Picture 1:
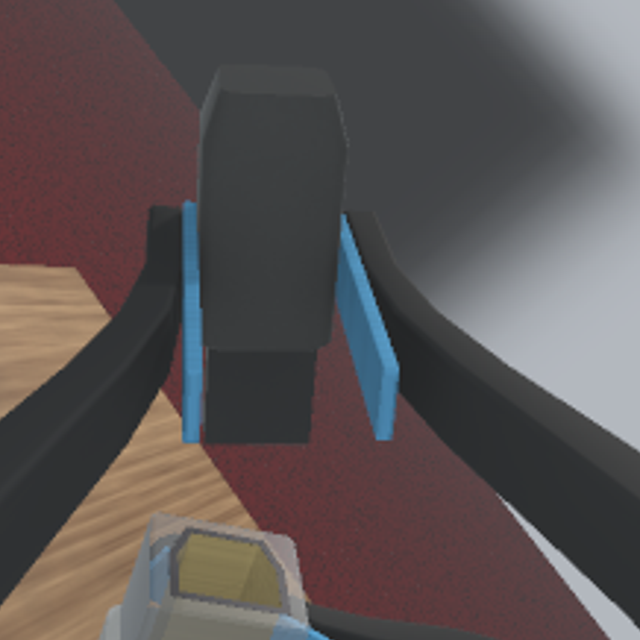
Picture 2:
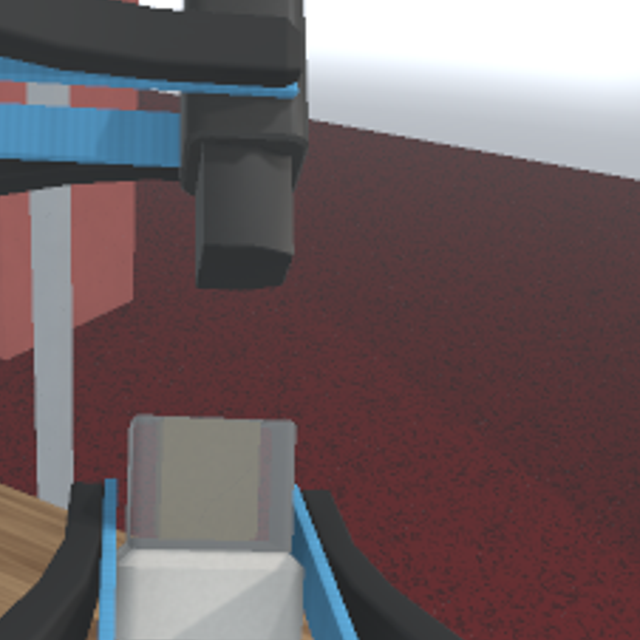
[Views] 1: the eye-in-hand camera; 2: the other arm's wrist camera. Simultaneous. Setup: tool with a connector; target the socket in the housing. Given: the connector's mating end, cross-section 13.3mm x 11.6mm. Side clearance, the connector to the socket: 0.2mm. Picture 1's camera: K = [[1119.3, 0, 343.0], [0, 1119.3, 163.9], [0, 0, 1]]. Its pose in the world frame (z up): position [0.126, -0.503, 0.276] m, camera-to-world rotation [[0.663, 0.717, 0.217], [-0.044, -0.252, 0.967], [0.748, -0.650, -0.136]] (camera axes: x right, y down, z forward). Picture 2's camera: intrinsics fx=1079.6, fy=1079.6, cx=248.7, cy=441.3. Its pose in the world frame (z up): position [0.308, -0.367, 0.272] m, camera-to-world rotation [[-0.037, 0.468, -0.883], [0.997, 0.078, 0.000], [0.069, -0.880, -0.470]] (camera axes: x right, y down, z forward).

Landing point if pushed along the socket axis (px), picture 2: (239, 423)
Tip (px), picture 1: (254, 420)
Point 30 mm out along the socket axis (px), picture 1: (298, 374)
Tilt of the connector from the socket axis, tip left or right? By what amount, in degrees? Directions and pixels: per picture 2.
Right, 2°
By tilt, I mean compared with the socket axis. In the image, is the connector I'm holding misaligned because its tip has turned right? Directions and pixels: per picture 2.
Yes
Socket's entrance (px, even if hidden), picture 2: (208, 421)
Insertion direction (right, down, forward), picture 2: [-0.03, 1.00, -0.03]
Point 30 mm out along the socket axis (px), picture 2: (216, 187)
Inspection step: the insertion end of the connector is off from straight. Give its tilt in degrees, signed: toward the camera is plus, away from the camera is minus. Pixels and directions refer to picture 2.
14°
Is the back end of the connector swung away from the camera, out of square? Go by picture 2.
Yes
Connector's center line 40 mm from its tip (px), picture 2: (240, 7)
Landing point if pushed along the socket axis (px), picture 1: (209, 544)
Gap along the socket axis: 20.0 mm
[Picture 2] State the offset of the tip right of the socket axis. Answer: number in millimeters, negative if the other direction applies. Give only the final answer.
4.0
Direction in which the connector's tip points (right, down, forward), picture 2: [0.01, 0.96, -0.27]
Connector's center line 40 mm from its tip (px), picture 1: (272, 130)
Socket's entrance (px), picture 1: (228, 568)
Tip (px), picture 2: (244, 270)
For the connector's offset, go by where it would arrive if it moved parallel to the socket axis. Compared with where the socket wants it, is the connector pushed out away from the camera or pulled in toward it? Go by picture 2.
Pushed out
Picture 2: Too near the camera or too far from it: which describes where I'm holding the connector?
Too far from it.
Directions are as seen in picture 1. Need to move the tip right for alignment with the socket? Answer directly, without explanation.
Yes
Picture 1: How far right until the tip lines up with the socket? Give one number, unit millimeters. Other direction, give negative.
3.4
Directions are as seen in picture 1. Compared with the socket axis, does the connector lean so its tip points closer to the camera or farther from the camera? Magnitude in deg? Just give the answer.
Farther, 5°
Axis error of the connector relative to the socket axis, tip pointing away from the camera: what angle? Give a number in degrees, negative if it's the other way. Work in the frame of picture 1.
5
